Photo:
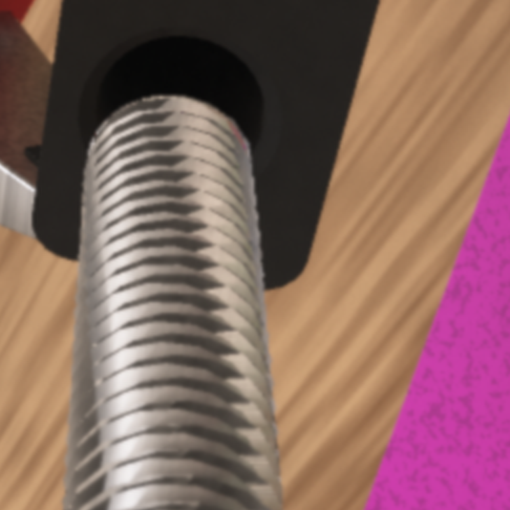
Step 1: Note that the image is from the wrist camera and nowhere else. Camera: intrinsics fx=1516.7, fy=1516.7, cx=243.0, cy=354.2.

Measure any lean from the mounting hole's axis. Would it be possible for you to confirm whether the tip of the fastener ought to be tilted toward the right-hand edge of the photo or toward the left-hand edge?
It ought to be tilted toward the right-hand edge.
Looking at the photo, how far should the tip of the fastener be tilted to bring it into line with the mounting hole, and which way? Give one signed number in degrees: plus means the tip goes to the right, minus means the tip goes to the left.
2°
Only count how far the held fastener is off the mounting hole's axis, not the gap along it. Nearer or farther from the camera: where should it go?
nearer
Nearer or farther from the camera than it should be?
farther
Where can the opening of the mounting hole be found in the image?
(180, 121)
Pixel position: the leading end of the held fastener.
(168, 163)
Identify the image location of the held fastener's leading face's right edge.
(244, 166)
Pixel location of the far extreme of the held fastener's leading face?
(165, 227)
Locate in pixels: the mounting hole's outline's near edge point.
(183, 43)
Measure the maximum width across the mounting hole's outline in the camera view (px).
171 px
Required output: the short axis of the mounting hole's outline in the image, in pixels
151 px
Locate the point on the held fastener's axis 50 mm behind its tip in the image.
(172, 441)
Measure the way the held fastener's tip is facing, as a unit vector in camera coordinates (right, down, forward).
[-0.05, -0.62, 0.79]
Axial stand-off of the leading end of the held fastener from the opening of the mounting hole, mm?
6 mm
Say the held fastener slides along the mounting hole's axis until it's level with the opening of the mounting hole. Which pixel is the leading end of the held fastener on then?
(169, 138)
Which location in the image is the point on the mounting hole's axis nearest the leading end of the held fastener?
(179, 147)
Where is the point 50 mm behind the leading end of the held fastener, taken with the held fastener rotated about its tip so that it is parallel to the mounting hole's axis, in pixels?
(155, 434)
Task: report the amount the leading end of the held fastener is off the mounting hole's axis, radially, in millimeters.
3 mm
